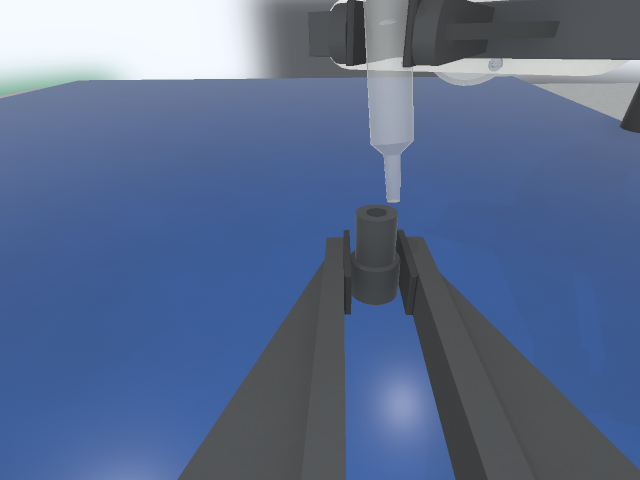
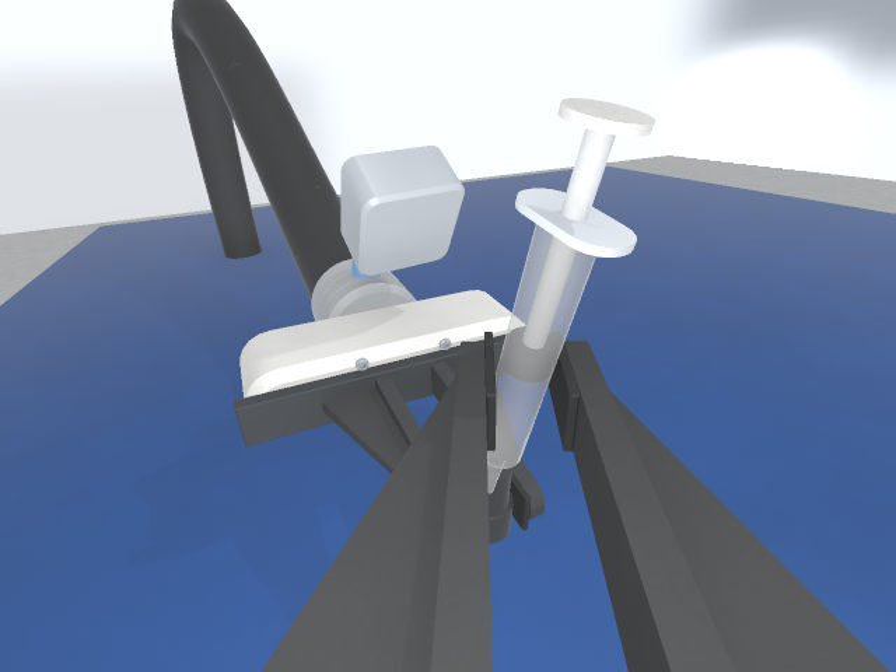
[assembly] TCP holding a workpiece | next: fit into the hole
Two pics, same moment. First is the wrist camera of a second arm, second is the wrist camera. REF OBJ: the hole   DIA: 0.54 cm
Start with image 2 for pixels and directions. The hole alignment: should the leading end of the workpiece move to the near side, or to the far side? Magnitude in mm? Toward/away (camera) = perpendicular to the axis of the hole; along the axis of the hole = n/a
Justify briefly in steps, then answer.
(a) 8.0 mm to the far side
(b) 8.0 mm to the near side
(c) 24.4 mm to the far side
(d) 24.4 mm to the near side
Image 2: tip at (486, 487), hole at (492, 465)
Image 1: tip at (393, 201), hole at (376, 212)
Let g be the gap along the axis, d the offset away from image 2's camera, and s the offset to the right in image 2
s ≈ -0.9 mm
In image 2 it looks -5.6 mm out along the axis: 0.68 g + 0.73 d = -5.6
In image 1 it looks 3.1 mm out along the axis: 0.92 g - 0.36 d + 0.18 s = 3.1
Solving: g = 0.4 mm, d = -8.0 mm
=> a
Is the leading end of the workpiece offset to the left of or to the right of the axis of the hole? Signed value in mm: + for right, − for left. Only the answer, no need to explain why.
-0.9
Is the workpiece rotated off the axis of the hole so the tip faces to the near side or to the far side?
Far side
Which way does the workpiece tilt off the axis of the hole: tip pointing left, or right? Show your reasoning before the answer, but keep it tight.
Tip at (486, 487)
50 mm back along its center line: (537, 331)
If it were straight, that would be at (500, 313)
The difference has a component of 36.8 px right
At about 5.35 px/mm, that's 36.8 / 5.35 = 6.9 mm
Its tail end leans asin(6.9 / 50) = 8° that way, so its tip points left
=> Left
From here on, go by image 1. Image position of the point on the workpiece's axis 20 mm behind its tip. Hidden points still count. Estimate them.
(391, 122)
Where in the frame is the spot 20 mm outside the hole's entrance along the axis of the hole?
(379, 130)
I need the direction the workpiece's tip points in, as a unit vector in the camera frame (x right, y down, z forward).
[0.10, 0.94, 0.33]
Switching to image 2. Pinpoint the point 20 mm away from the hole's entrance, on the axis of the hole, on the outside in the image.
(497, 407)
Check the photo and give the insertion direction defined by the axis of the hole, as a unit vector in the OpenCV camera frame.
[-0.01, 0.85, 0.53]
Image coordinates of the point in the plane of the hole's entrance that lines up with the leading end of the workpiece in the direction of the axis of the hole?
(486, 488)
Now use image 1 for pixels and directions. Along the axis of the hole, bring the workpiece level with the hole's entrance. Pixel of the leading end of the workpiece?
(393, 202)
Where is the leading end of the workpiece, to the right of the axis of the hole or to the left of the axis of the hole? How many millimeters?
4.1 mm right
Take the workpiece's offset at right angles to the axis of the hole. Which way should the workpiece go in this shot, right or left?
It should go left.
